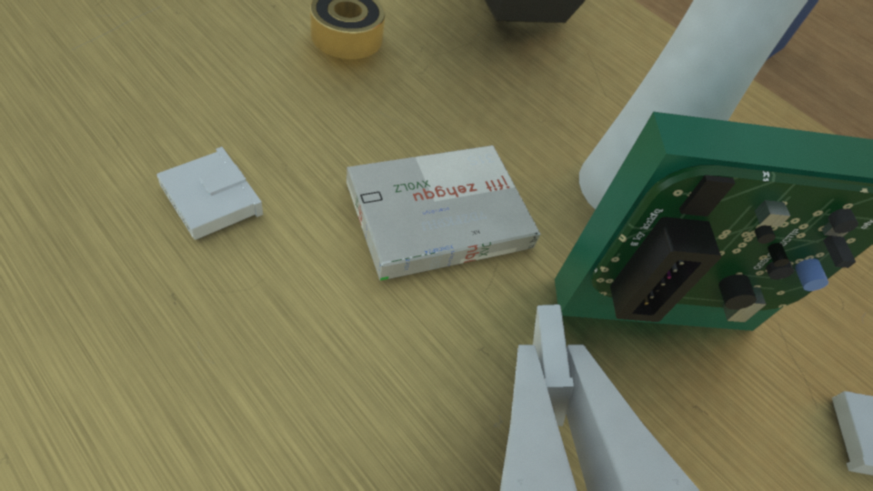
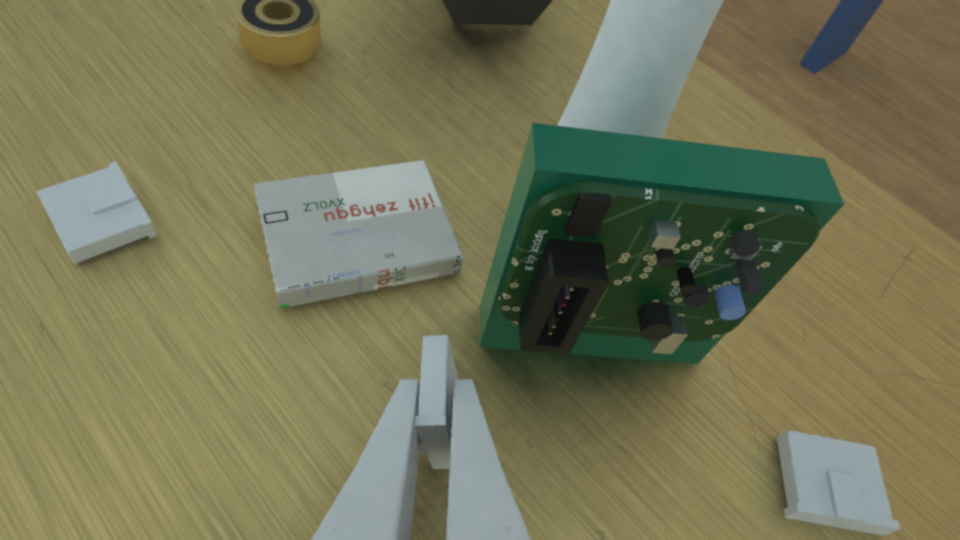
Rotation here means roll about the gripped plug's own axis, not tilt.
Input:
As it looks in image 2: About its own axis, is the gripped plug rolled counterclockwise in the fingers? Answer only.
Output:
Yes

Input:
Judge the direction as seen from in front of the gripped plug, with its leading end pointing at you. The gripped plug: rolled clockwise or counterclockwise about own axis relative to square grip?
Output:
Clockwise

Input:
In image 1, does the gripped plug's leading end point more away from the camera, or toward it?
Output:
Away

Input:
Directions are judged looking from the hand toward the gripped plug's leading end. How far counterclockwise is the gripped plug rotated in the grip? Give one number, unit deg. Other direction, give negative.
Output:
5

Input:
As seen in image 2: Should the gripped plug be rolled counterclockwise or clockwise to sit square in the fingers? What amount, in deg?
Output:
Clockwise, 5°
